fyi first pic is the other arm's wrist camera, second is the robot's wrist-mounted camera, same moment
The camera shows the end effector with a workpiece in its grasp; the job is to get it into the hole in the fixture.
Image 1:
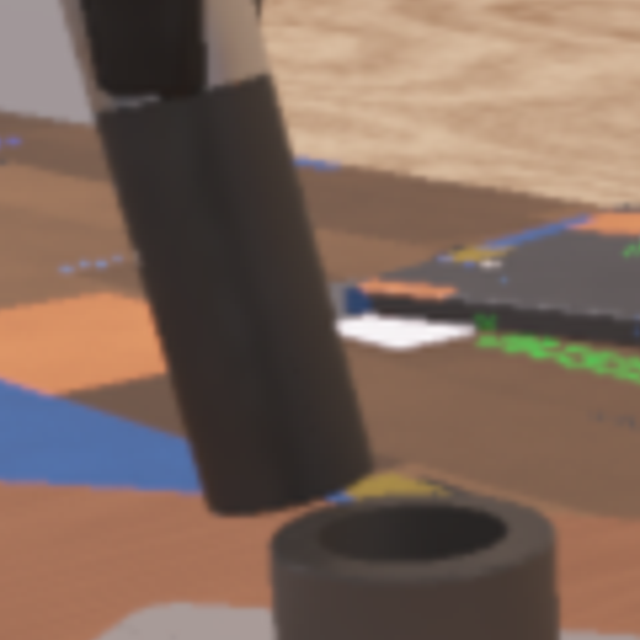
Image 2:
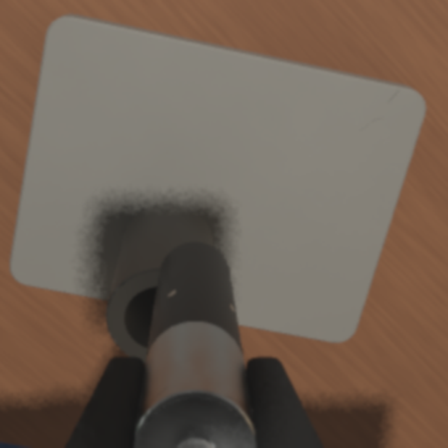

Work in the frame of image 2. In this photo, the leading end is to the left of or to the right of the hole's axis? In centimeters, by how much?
0.63 cm right
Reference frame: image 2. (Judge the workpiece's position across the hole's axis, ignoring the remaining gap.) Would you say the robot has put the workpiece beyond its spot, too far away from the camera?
No
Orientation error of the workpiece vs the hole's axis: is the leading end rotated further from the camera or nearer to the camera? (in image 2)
further
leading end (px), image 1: (293, 490)
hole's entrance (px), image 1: (413, 532)
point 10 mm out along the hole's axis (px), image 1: (407, 411)
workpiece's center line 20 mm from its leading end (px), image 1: (228, 256)
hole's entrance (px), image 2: (161, 319)
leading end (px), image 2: (194, 276)
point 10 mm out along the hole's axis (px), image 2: (157, 354)
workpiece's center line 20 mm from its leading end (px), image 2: (194, 325)
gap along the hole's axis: 0.15 cm
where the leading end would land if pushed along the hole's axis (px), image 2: (194, 272)
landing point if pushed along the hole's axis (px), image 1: (294, 506)
